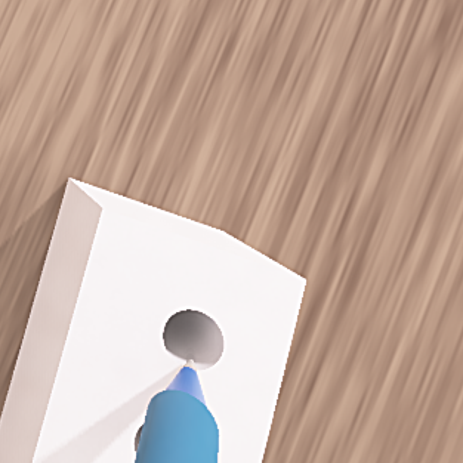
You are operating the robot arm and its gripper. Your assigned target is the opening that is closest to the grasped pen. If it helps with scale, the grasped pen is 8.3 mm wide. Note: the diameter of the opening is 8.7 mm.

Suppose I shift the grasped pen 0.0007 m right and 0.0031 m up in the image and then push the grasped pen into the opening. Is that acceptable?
No. Swing the grasped pen's rear end 21.2° right and 3.5° up in the image, pivoting on its leading end. Then make that move, and guide it straight in.
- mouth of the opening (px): [193, 339]
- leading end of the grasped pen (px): [191, 362]
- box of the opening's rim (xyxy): [163, 309, 223, 370]
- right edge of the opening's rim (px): [224, 341]
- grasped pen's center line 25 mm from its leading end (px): [178, 451]

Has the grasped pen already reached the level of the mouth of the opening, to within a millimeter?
yes
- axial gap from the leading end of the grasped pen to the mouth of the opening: 0.0003 m
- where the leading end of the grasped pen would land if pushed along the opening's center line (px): [190, 361]
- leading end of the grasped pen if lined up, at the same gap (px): [193, 340]
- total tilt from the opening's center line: 21.5°
